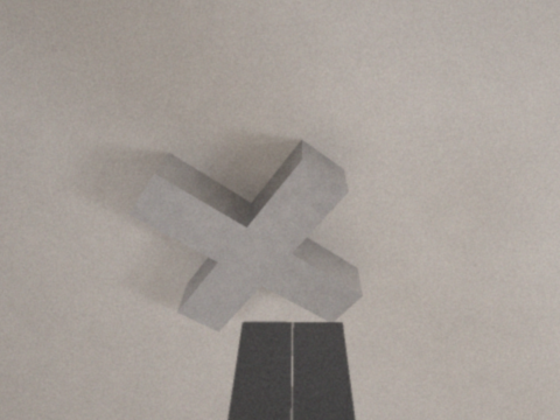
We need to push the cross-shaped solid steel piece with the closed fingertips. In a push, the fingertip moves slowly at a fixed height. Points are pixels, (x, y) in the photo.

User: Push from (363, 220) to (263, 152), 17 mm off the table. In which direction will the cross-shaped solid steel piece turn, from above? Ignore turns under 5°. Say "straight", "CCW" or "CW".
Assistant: CCW
